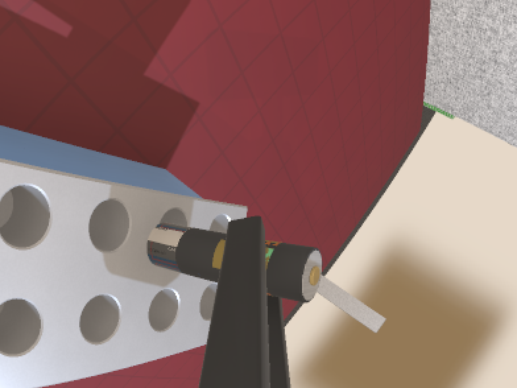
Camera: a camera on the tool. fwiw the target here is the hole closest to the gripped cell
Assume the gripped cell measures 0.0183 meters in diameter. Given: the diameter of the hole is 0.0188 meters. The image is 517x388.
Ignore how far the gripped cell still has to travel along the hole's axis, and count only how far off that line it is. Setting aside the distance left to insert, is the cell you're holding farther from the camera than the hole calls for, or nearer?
Nearer
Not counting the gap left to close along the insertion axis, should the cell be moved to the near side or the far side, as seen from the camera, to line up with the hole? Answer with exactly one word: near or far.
far
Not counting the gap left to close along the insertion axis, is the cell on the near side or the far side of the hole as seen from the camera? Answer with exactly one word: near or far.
near
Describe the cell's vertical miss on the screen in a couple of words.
Too far down
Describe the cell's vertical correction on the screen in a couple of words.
Move it up
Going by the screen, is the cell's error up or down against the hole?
The error is down on the screen.
